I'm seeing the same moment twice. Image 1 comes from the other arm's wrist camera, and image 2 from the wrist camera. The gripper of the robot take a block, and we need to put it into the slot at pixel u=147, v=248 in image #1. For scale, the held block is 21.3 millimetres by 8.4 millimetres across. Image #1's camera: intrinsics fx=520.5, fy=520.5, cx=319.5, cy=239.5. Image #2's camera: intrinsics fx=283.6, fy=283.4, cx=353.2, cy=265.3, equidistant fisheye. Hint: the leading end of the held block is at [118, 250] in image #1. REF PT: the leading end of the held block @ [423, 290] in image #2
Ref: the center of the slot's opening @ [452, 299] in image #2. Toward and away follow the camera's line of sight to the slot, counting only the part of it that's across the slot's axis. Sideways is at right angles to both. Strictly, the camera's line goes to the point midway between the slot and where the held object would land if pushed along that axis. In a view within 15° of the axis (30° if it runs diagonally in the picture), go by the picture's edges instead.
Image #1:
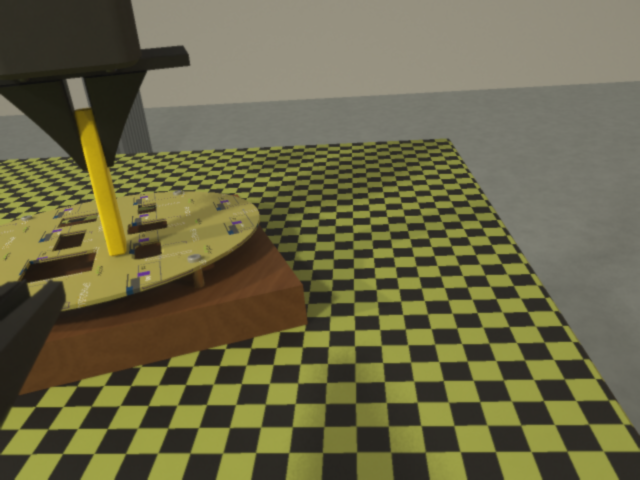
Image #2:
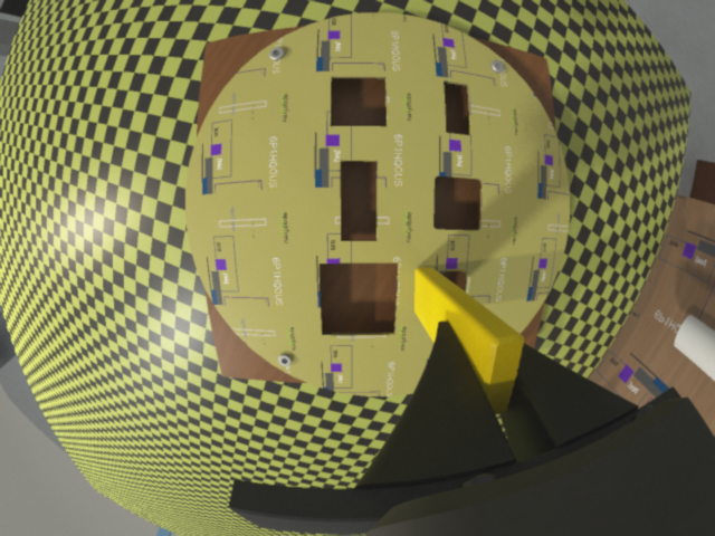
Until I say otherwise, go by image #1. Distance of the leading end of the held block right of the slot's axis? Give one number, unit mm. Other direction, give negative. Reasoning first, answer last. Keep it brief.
Tip at [118, 250], slot at [147, 248]
Gap along the axis ≈ 0.6 mm
Pushed straight in, it lands at [118, 251]
Its miss has a component of 28.5 px left
Scale that way ≈ 1.98 px/mm
Offset = 28.5 / 1.98 = 14.4 mm
Answer: -14.4
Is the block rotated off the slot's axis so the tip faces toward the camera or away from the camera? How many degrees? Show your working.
If it were straight, the block would be seen about 72° from end-on
It's seen about 75° from end-on
Its rear end leans 75 - 72 = 3° away from the camera, so its tip points toward the camera
Answer: Toward, 3°
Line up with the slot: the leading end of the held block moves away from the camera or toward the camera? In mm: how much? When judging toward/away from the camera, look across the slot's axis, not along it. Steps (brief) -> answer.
Image #1: tip at [118, 250], slot at [147, 248]
Image #2: tip at [423, 290], slot at [452, 299]
Let g be the gap along the axis, d the offset away from image #1's camera, and s the offset to the right in image #1
s ≈ -14.4 mm
In image #1 it looks 2.4 mm out along the axis: 0.95 g + 0.31 d + 0.01 s = 2.4
In image #2 it looks -12.2 mm out along the axis: 0.48 g - 0.66 d + 0.58 s = -12.2
Solving: g = 0.6 mm, d = 6.3 mm
Answer: Toward, 6.3 mm
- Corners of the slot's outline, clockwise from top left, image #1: [134, 243], [160, 238], [161, 254], [133, 259]
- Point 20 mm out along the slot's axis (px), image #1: [139, 213]
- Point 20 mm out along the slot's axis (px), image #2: [468, 315]
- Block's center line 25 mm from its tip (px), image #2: [439, 308]
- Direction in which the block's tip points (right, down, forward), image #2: [-0.01, -0.19, 0.98]
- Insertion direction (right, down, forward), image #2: [-0.01, -0.23, 0.97]
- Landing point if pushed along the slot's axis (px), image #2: [423, 289]
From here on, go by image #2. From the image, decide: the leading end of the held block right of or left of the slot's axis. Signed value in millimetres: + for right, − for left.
-14.9
